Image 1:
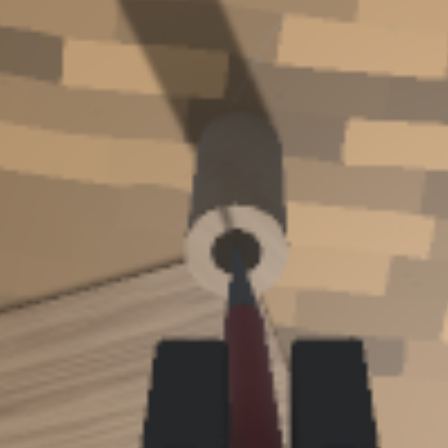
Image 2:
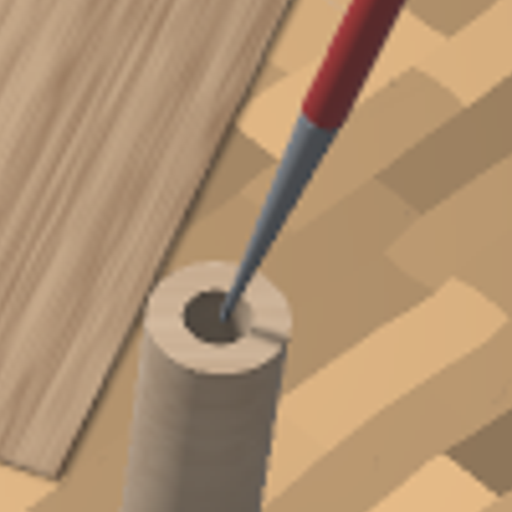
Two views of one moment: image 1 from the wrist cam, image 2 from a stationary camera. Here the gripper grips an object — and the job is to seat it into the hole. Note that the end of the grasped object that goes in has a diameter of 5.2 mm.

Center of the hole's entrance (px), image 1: (236, 252)
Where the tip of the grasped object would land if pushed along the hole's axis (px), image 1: (236, 248)
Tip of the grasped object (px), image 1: (236, 249)
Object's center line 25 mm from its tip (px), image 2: (274, 214)
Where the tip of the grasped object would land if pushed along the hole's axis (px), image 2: (222, 320)
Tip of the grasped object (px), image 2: (223, 319)
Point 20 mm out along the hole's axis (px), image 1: (234, 304)
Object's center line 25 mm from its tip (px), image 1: (239, 282)
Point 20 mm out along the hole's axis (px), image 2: (233, 210)
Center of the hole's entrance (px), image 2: (218, 317)

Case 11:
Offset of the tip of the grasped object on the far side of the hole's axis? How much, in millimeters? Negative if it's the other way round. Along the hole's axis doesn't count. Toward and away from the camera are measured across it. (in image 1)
-1

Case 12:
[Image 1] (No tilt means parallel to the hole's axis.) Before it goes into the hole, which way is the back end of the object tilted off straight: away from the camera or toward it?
The back end is tilted 13° toward the camera.

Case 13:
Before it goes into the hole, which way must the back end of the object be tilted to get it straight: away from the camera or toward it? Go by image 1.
The back end must be tilted 13° away from the camera.
